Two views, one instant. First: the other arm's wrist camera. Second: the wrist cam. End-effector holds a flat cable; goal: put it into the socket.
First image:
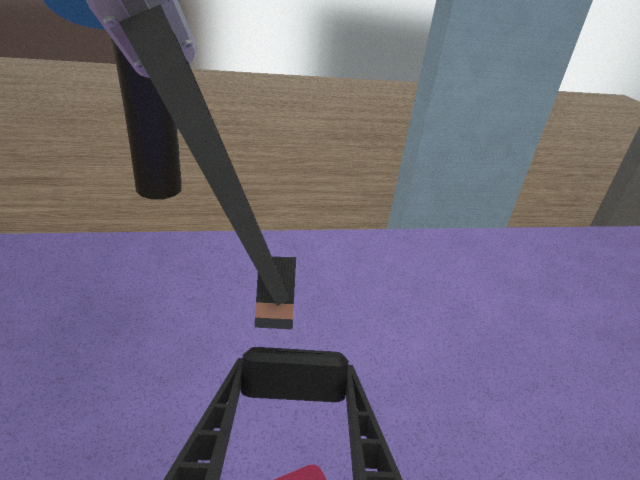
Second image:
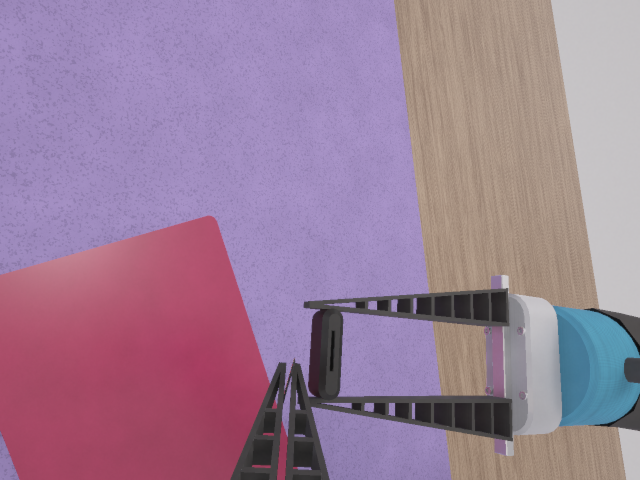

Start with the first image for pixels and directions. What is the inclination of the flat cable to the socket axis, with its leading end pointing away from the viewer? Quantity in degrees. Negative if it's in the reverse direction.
-17
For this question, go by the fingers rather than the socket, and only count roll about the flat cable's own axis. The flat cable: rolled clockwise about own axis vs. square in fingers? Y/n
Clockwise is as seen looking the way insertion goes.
Yes
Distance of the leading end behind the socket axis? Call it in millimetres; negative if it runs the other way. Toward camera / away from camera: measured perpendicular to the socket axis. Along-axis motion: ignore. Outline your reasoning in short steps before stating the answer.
The first image: leading end at [273, 328], socket at [299, 351]
The second image: leading end at [289, 376], socket at [332, 350]
Let g be the gap along the axis, d the offset away from the first image's camera, and s the offset to the right in the first image
s ≈ -10.6 mm
In the first image it looks 8.4 mm out along the axis: 0.92 g + 0.39 d + 0.01 s = 8.4
In the second image it looks -16.7 mm out along the axis: 0.37 g - 0.93 d - 0.05 s = -16.7
Solving: g = 1.2 mm, d = 19.0 mm
=> 19.0
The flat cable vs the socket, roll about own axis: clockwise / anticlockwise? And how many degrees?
Clockwise, 12 deg
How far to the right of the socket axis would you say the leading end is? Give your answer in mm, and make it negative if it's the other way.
-10.6
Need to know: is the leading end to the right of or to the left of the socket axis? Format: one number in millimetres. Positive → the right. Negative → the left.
-10.6
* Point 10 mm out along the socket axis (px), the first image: [301, 325]
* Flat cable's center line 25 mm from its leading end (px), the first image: [276, 266]
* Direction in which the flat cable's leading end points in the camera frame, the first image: [-0.04, 0.99, -0.13]
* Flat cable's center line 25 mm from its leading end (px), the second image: [288, 383]
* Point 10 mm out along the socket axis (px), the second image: [341, 351]
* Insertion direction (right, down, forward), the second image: [-0.35, 0.19, 0.92]
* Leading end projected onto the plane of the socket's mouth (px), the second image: [288, 376]
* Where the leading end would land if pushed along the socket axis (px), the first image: [273, 331]
